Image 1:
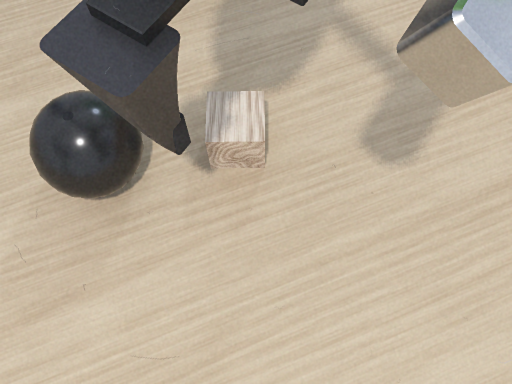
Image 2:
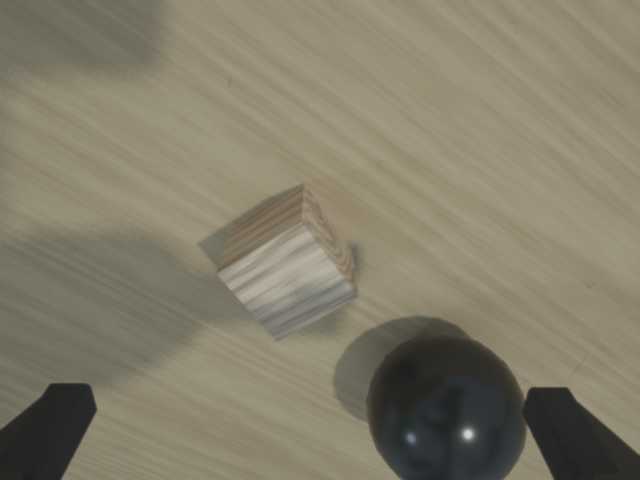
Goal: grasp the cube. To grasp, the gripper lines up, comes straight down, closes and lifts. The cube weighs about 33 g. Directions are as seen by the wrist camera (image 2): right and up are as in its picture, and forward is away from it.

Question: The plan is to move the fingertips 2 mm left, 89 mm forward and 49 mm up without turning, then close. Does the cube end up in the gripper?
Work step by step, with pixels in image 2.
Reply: Open fingertips: (191, 206) and (427, 209)
Their height above the table: 8 mm
Way in: clear.
The fingers overlap it by 30 mm from their tips.
They meet a corner or a slope.
That's too steep for friction to hold.
Answer: No

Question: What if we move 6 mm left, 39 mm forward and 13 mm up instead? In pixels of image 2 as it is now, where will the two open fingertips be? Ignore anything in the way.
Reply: (135, 314) and (450, 317)

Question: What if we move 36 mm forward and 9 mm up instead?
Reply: (151, 327) and (473, 330)
